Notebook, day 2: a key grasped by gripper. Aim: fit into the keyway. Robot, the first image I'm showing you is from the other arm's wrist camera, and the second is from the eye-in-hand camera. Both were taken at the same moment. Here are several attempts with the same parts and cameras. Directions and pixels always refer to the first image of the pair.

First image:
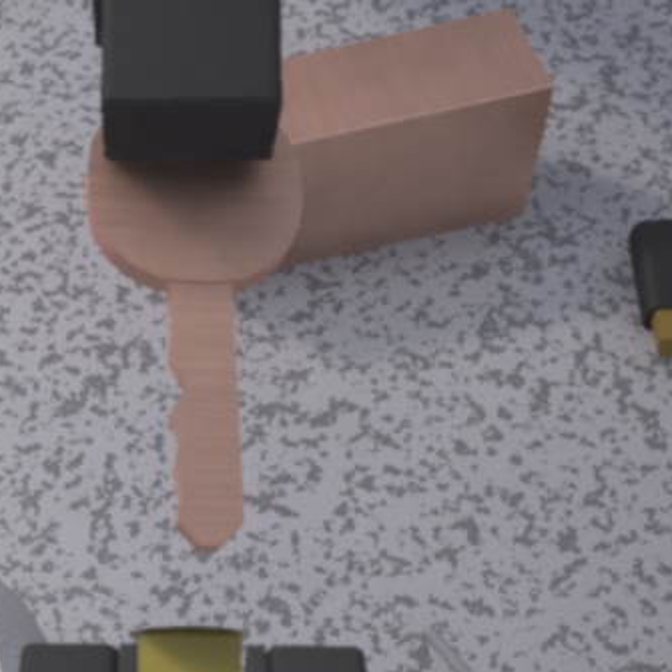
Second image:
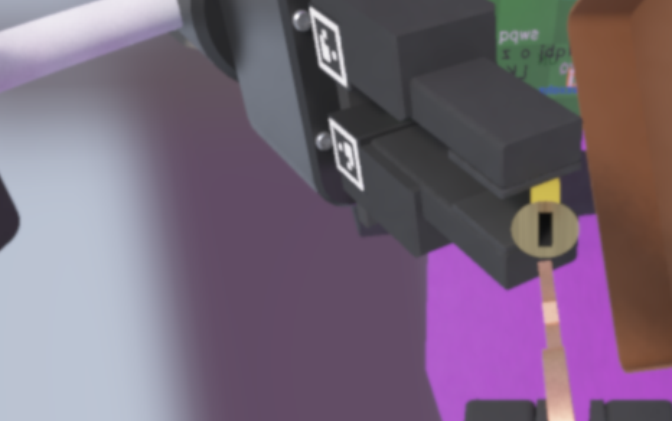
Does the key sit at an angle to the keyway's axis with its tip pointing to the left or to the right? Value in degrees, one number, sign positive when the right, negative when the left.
2
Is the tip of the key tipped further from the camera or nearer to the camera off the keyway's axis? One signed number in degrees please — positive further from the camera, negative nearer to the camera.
-3
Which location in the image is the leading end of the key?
(208,548)
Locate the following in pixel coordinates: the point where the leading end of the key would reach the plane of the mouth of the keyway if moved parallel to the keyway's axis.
(208,636)

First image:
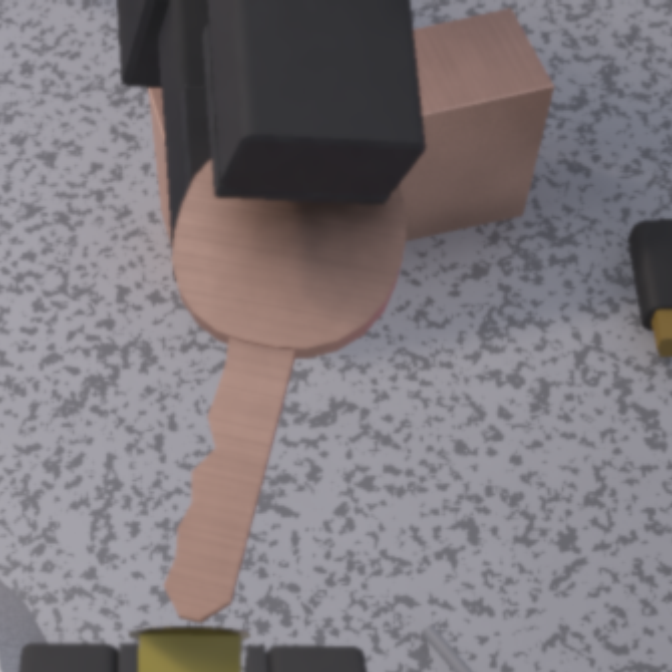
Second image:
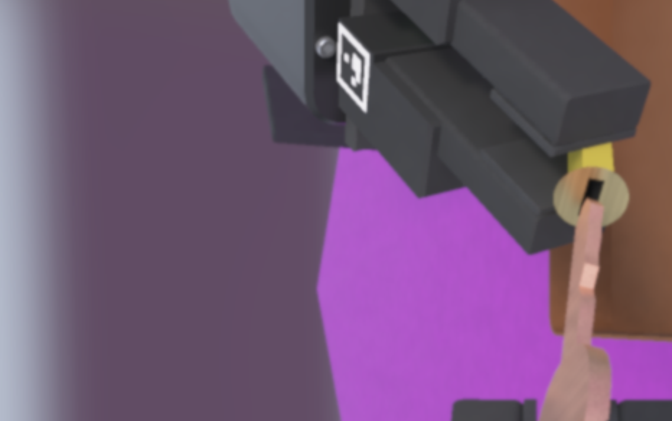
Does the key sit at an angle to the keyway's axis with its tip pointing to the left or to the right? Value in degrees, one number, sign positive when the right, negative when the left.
-14
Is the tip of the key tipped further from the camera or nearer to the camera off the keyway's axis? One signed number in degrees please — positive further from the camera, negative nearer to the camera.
2
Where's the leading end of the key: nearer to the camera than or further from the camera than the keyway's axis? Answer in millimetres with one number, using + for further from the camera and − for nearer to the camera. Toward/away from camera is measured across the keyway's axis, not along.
0
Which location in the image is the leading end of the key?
(189,619)
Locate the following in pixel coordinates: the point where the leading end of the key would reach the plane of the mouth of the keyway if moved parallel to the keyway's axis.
(189,635)

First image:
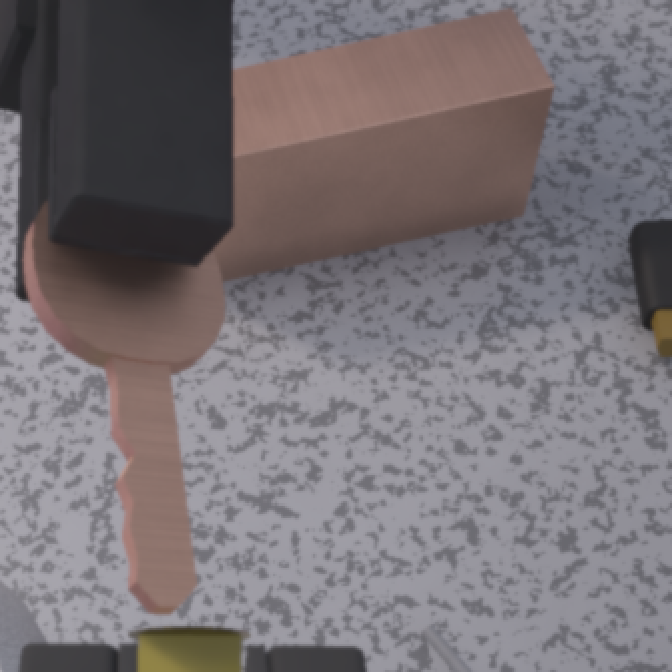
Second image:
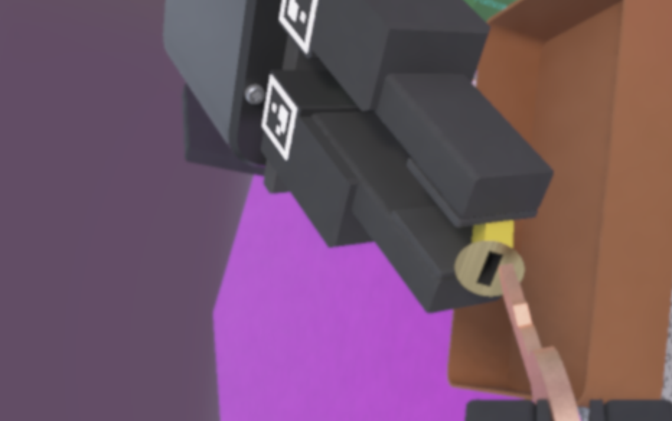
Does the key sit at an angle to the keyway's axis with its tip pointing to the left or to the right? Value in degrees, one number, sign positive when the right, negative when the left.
7
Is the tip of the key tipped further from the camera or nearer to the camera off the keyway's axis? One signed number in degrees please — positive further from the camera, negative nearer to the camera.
-11
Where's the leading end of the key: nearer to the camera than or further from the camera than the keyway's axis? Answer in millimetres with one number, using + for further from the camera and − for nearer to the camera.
3
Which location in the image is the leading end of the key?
(164,610)
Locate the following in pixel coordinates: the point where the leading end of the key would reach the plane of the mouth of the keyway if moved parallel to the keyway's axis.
(163,638)
